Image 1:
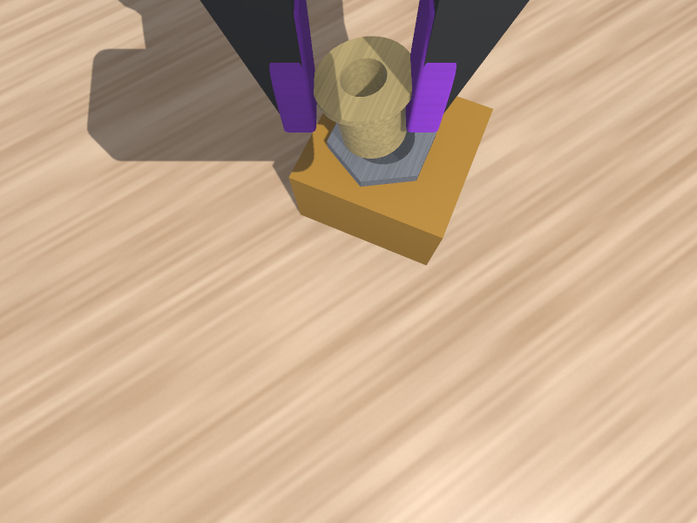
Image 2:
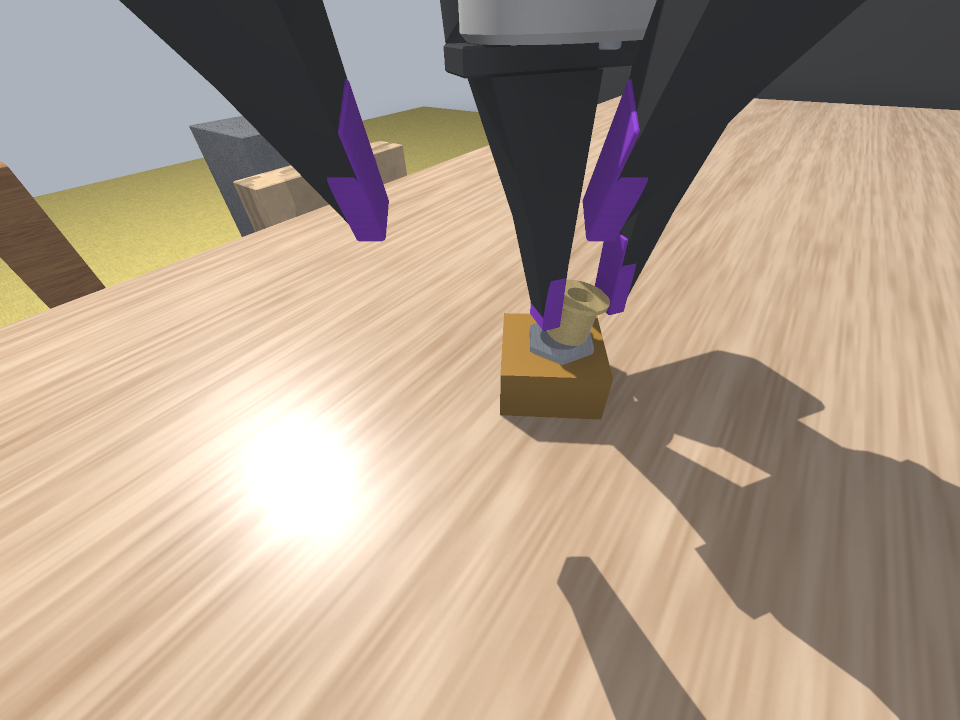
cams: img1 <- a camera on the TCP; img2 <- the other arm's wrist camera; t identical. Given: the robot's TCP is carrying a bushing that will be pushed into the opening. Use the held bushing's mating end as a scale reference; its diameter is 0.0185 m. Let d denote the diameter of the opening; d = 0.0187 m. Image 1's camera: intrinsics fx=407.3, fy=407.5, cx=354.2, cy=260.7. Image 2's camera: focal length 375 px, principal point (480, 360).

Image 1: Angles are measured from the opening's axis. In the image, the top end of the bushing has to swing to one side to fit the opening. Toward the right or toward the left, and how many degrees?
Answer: Toward the right, 9.7°
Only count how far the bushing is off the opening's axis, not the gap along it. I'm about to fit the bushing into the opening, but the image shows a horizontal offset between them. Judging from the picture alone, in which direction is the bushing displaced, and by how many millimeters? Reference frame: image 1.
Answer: Left, 2.6 mm.
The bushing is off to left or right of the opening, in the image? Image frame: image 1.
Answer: Left
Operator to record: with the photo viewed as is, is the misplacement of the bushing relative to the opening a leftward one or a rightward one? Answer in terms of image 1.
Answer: Leftward
